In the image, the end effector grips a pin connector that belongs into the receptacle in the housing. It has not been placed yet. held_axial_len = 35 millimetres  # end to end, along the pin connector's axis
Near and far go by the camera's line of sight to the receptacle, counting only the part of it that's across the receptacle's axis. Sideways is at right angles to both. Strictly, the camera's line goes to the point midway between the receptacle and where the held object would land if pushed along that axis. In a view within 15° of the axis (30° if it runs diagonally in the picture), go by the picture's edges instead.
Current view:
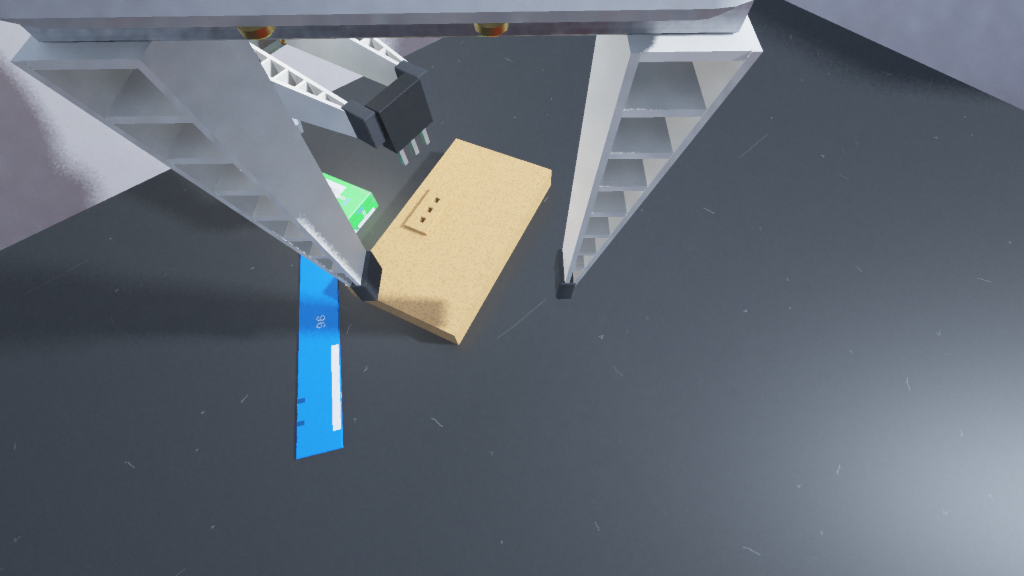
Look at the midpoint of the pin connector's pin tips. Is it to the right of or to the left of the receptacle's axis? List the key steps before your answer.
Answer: Tip at [416, 152], receptacle at [429, 209]
Gap along the axis ≈ 43.0 mm
Pushed straight in, it lands at [434, 207]
Its miss has a component of 5.7 px to the right
Scale that way ≈ 1.71 px/mm
Offset = 5.7 / 1.71 = 3.3 mm
Answer: right
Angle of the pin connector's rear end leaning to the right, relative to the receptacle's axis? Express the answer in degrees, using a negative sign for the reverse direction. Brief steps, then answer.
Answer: Tip at [416, 152]
30 mm back along its center line: [395, 101]
If it were straight, that would be at [398, 100]
The difference has a component of 2.9 px to the left
At about 2.33 px/mm, that's 2.9 / 2.33 = 1.2 mm
Its rear end leans asin(1.2 / 30) = 2° that way, so its tip points to the right
Answer: -2
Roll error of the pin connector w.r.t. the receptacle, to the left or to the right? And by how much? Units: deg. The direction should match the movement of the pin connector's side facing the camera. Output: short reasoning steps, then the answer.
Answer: Across its tip, its midline runs from [403, 164] to [428, 141]
Matched to the receptacle, that would run from [406, 165] to [425, 140]
So it's rolled about 10° to the left
Answer: left, 10 deg
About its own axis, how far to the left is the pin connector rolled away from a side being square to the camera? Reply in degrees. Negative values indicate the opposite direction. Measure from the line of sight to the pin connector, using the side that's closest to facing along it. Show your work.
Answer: Across its tip, its midline runs from [403, 164] to [428, 141]
Square to the camera, that would run from [398, 158] to [433, 146]
So it's rolled about 32° to the right
Answer: -32
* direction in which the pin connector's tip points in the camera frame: [0.08, 0.47, 0.88]
